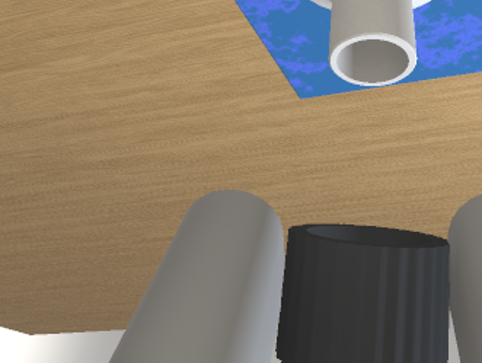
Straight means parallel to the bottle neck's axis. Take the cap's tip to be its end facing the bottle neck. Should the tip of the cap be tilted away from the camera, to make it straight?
Yes

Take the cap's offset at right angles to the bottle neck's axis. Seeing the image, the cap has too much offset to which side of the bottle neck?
The left

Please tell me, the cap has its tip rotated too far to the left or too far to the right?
Too far to the right.

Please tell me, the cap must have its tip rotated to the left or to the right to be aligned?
To the left.

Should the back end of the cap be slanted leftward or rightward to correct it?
It should be slanted rightward.
